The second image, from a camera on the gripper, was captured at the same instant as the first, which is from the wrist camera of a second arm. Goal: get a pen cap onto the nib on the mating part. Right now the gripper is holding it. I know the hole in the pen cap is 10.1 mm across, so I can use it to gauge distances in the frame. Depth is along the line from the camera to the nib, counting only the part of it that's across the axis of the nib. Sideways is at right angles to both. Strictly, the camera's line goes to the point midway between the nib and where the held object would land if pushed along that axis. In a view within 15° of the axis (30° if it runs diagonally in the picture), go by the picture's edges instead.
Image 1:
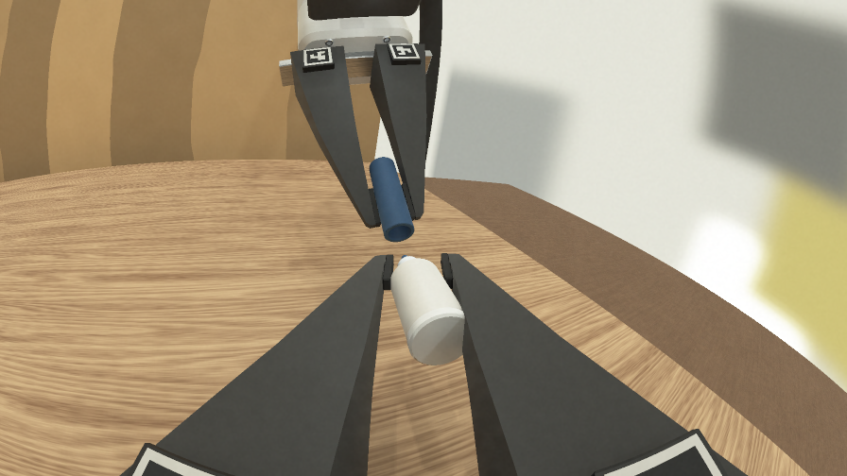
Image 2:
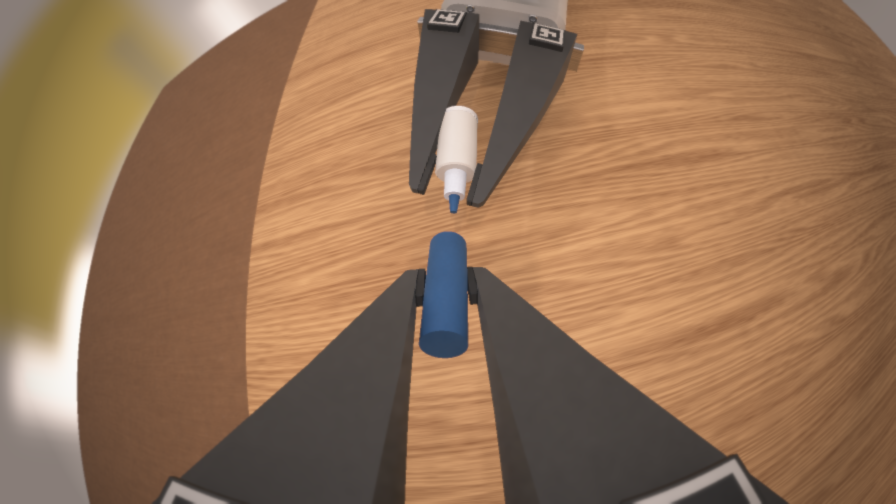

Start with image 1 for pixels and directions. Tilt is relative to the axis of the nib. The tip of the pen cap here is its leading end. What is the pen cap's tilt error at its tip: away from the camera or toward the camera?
The tip is off by 31.5° away from the camera.
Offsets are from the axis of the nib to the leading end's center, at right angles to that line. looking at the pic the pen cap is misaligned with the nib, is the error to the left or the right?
to the right
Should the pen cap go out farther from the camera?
Yes
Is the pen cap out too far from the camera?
No
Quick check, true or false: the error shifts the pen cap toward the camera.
True
